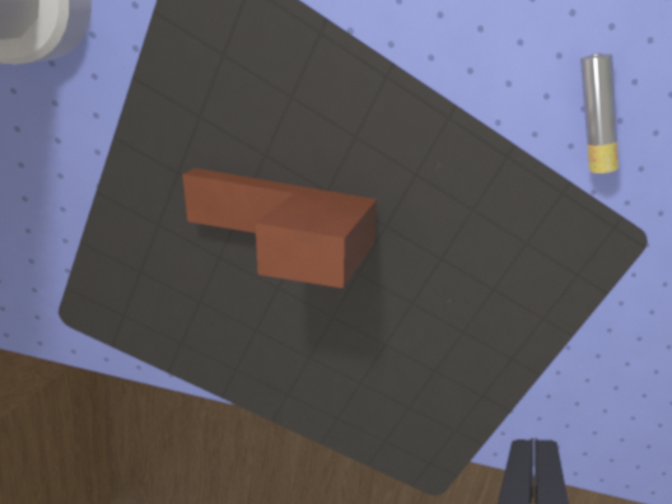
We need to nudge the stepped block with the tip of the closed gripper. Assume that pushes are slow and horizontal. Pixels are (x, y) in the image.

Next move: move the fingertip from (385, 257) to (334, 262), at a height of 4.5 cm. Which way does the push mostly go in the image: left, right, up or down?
left

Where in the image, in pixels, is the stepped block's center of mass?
(303, 227)

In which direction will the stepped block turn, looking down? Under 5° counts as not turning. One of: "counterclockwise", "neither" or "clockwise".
clockwise
